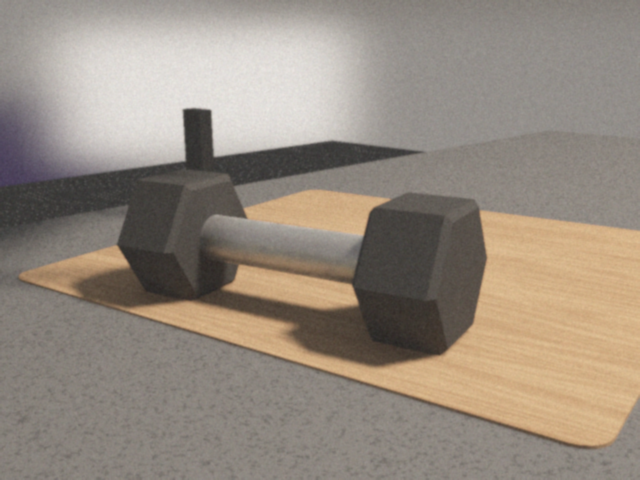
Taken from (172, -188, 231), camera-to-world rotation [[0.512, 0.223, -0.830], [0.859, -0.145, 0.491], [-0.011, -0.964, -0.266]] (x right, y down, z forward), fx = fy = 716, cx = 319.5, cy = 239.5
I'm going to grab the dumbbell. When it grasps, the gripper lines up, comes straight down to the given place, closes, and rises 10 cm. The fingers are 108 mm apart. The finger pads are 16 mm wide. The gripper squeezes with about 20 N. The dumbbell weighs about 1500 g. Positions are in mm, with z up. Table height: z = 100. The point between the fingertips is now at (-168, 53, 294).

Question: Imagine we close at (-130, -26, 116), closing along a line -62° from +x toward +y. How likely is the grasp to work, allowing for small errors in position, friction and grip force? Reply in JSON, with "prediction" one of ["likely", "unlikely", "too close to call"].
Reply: {"prediction": "likely"}

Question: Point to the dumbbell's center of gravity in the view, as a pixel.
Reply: (293, 249)
